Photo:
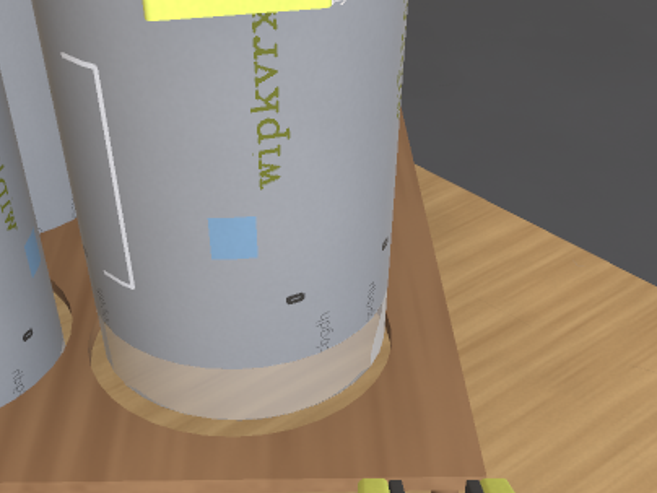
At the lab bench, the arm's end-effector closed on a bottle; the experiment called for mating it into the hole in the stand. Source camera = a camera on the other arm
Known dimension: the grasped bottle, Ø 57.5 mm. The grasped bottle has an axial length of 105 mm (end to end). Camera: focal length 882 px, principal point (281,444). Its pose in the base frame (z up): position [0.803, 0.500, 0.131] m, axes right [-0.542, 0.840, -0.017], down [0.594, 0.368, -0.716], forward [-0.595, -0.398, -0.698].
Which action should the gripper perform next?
It's lined up and straight, so push it straight in.
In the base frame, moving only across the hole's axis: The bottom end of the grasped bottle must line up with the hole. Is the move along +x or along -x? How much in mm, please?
-x, 1 mm
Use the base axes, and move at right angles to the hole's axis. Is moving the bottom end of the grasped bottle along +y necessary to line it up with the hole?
no
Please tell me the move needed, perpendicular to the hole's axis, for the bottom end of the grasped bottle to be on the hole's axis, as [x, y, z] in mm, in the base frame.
[-0.9, -1.8, 0.0]
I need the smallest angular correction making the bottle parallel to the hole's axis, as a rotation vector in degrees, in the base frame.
[0, -1, 0]
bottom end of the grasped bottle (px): (244,332)
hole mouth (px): (240,332)
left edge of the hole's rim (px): (88,340)
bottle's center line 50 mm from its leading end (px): (228,93)
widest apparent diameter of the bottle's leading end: 258 px
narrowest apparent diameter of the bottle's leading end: 158 px
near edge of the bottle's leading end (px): (250,419)
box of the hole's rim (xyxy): [88, 251, 391, 435]
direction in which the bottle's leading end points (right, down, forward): [0.03, 0.71, 0.70]
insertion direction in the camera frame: [0.02, 0.72, 0.70]
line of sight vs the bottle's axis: 53°
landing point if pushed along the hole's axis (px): (244,337)
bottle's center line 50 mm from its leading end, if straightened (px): (230,92)
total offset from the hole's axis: 2 mm
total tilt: 1°
